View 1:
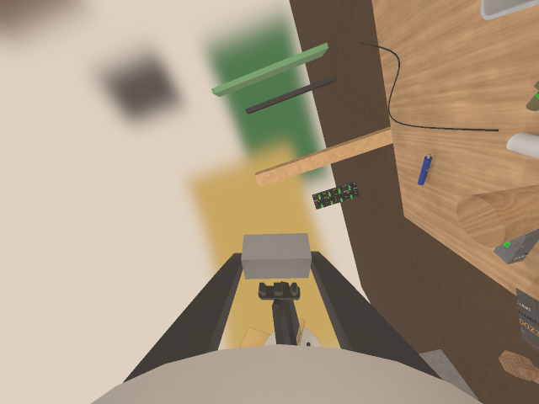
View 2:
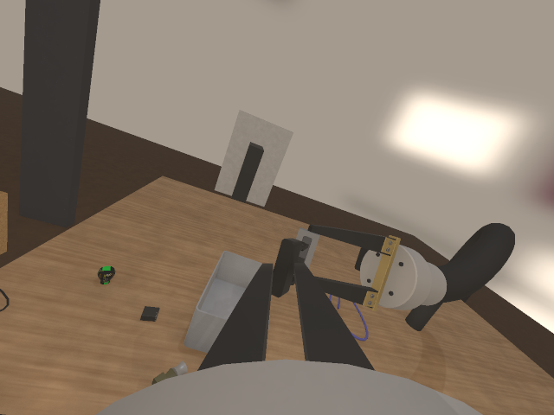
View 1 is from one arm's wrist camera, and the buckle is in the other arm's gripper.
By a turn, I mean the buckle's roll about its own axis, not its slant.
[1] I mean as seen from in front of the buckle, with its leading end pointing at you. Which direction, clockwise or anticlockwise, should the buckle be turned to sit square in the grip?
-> clockwise
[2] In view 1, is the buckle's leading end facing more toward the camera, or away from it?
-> toward
